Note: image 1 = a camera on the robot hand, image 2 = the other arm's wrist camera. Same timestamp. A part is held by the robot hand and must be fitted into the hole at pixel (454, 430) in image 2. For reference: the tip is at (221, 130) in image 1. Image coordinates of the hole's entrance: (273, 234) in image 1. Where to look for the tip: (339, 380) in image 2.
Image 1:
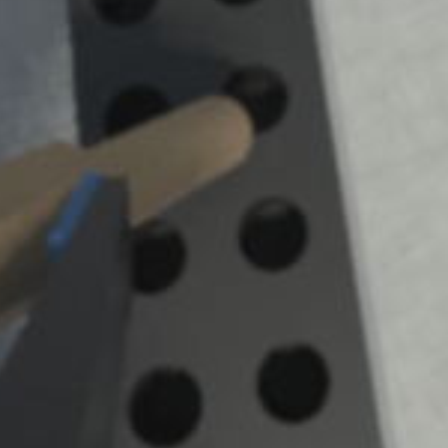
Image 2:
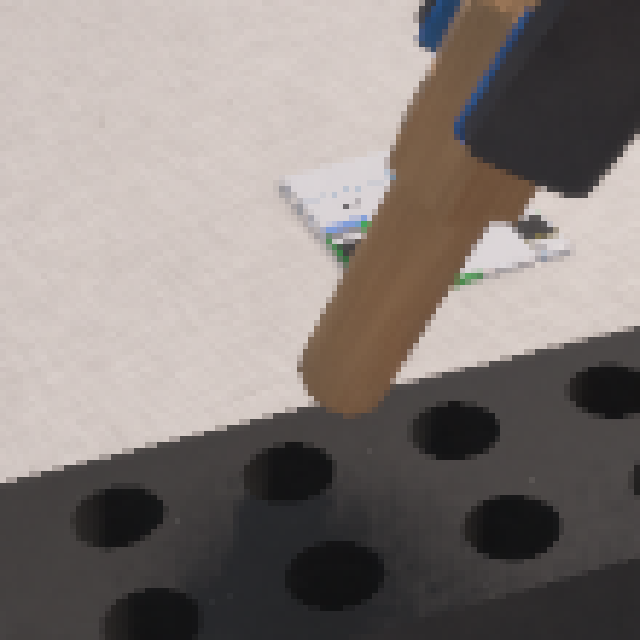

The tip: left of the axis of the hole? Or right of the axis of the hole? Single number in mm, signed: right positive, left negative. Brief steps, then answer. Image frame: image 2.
Tip at (339, 380), hole at (454, 430)
Gap along the axis ≈ 17.5 mm
Pushed straight in, it lands at (349, 481)
Its miss has a component of 108.5 px left
Scale that way ≈ 7.06 px/mm
Offset = 108.5 / 7.06 = 15.4 mm
Answer: -15.4
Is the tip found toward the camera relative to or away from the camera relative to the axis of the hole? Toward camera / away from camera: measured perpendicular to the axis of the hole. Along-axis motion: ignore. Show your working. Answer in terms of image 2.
Tip at (339, 380), hole at (454, 430)
Gap along the axis ≈ 17.5 mm
Pushed straight in, it lands at (349, 481)
Its miss has a component of 43.7 px toward the camera
Scale that way ≈ 4.47 px/mm
Offset = 43.7 / 4.47 = 9.8 mm
Answer: toward
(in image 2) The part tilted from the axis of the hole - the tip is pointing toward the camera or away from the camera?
away
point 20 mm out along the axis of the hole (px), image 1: (263, 230)
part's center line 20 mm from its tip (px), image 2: (390, 290)
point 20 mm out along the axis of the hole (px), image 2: (450, 315)
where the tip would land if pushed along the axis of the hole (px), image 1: (233, 142)
